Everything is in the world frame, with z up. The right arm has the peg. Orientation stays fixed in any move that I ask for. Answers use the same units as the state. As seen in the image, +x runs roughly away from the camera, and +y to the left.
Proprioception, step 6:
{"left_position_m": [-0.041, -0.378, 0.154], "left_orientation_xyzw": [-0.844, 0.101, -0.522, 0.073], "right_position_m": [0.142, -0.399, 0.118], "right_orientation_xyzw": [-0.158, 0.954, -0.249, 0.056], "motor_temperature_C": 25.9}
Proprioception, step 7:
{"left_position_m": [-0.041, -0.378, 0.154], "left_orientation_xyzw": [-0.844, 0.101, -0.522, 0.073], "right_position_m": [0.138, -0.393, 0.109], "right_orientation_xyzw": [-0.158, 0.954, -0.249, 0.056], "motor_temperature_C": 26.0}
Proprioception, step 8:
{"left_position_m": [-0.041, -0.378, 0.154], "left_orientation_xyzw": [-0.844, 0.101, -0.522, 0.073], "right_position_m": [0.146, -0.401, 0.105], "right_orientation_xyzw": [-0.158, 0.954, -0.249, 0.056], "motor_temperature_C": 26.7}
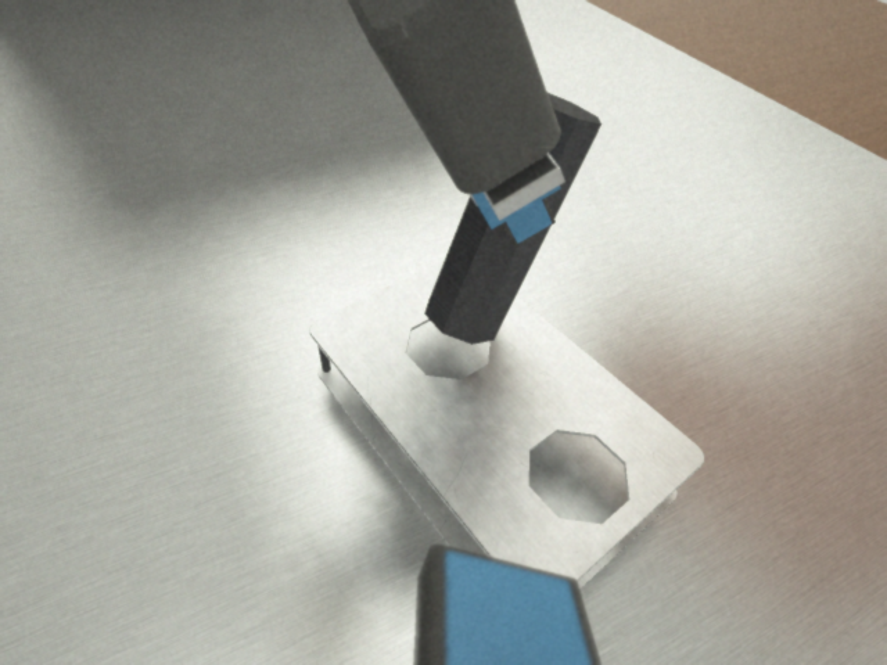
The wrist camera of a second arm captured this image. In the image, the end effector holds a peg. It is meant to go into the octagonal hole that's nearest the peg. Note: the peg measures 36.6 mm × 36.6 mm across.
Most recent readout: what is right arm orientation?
[-0.158, 0.954, -0.249, 0.056]
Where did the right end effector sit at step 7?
[0.138, -0.393, 0.109]
